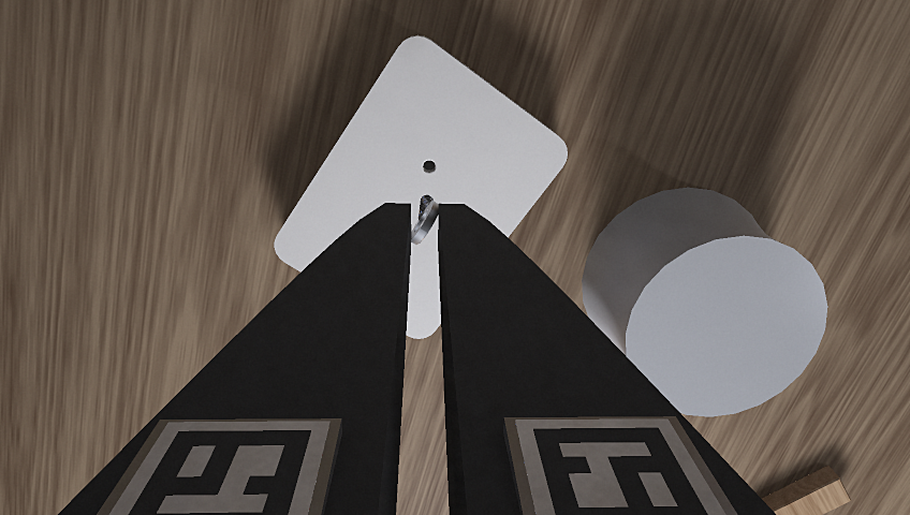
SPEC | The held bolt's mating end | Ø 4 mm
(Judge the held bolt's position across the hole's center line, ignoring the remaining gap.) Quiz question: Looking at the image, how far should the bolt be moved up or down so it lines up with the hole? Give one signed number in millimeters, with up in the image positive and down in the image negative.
+4.3 mm
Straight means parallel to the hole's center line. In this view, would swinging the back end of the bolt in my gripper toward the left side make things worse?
Yes
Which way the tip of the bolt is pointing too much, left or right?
It points too much to the right.
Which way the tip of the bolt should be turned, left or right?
It should be turned to the left.
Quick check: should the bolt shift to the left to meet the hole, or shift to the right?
It should shift to the right.
